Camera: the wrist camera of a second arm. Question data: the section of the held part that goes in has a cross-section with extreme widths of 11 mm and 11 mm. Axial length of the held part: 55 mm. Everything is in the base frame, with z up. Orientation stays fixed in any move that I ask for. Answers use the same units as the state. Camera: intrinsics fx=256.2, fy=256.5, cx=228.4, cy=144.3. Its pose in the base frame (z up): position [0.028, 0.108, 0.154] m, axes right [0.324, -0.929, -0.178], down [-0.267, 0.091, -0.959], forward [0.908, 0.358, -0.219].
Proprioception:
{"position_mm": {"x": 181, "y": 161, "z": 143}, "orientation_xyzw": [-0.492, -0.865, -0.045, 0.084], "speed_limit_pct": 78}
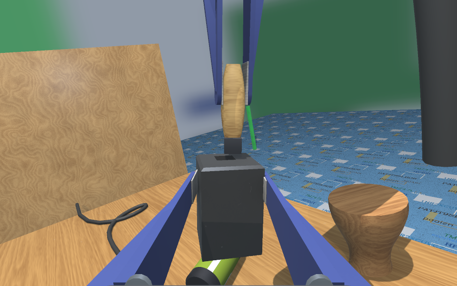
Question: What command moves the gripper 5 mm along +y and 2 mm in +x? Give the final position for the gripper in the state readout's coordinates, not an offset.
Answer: {"x": 183, "y": 166, "z": 143}
